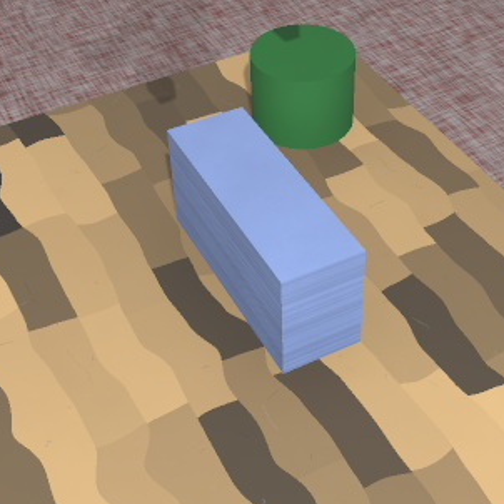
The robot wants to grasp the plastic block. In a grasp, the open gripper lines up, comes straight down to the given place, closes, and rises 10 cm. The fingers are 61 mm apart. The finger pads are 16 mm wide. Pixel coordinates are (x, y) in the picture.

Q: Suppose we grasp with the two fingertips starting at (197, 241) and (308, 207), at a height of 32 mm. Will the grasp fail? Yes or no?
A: No
